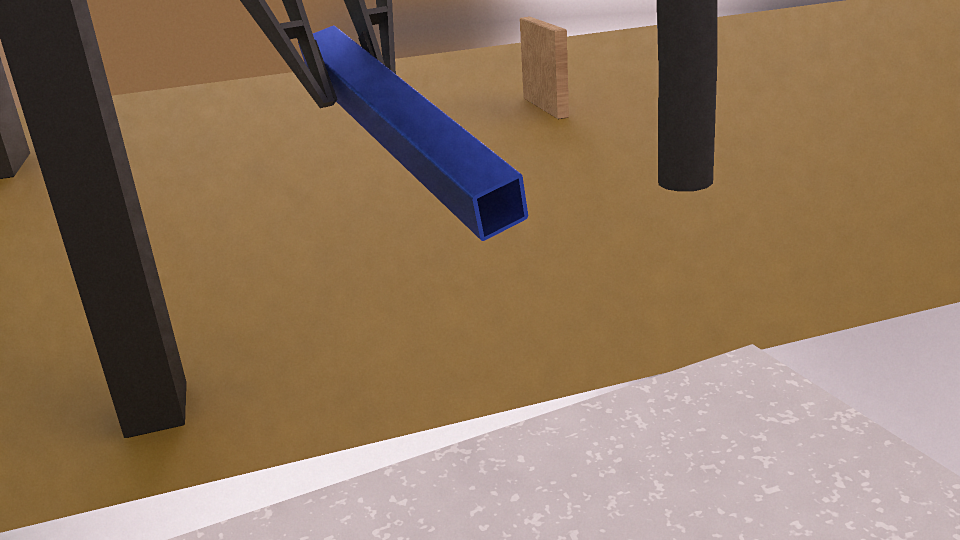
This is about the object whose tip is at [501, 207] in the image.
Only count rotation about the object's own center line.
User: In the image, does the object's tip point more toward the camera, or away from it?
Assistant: toward
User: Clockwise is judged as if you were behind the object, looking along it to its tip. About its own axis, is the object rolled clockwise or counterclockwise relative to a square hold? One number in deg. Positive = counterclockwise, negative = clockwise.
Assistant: -13
